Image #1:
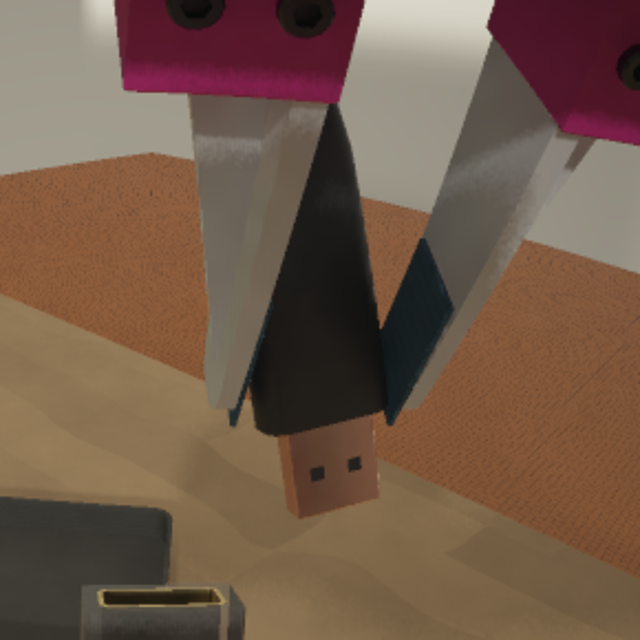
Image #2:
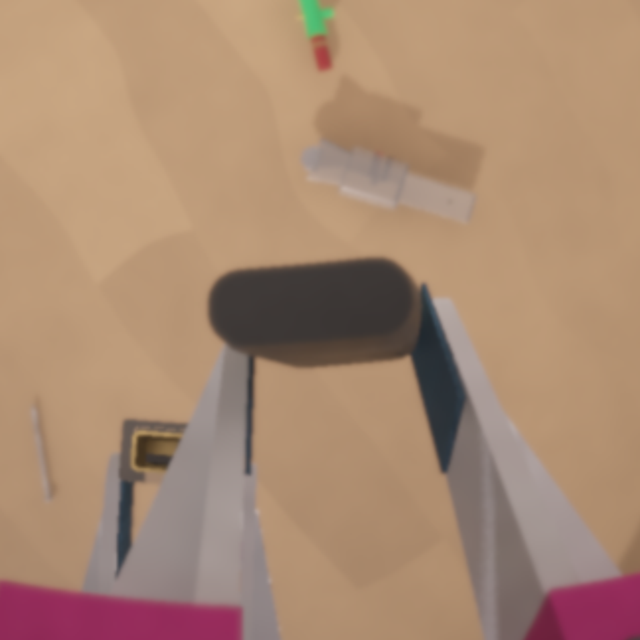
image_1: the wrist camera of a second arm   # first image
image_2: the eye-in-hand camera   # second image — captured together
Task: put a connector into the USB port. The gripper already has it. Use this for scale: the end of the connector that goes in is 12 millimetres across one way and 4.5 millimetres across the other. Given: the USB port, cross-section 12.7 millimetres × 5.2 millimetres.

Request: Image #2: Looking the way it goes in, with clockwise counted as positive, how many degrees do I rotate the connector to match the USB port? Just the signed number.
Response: +4
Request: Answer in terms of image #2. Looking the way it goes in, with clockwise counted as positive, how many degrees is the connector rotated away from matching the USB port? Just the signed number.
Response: -4
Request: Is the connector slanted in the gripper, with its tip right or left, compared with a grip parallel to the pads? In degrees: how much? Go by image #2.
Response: 12° right
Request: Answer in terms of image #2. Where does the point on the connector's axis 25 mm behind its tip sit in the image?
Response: (338, 330)
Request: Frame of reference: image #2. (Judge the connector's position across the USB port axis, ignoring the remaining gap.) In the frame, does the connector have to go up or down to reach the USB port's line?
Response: It has to go down in the frame.
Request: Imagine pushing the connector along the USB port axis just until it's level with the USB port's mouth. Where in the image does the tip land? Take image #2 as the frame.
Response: (348, 353)
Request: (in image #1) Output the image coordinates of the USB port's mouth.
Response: (160, 597)
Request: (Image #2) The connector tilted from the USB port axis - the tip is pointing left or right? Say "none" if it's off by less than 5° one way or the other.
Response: right
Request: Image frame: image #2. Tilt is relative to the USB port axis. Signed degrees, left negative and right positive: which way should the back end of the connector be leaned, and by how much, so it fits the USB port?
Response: +12°
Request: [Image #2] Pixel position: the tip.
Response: (354, 344)
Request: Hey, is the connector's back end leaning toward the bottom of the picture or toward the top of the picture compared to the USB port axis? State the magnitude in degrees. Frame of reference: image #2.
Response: 7° down
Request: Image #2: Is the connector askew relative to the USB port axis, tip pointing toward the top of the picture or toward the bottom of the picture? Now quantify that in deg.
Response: 7° up
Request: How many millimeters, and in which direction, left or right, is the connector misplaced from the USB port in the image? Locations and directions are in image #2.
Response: 25.6 mm, right
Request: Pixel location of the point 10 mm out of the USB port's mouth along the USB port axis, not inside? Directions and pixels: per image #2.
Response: (171, 450)
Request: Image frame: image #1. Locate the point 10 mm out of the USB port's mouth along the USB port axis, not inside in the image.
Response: (163, 509)
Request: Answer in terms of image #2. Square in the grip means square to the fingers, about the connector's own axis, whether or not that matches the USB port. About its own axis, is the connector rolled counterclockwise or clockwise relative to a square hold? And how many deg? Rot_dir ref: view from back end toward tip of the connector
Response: 5° counterclockwise
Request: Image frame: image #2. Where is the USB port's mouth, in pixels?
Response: (177, 453)
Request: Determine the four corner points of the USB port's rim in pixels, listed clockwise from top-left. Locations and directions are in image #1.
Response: (101, 591), (213, 589), (222, 603), (104, 606)
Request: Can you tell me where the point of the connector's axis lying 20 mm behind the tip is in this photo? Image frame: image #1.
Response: (315, 358)
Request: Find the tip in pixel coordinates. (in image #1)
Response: (333, 504)
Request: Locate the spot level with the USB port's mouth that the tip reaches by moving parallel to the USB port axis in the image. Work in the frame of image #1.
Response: (330, 552)
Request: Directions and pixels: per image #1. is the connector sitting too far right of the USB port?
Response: yes
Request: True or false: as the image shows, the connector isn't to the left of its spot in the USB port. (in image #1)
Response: True
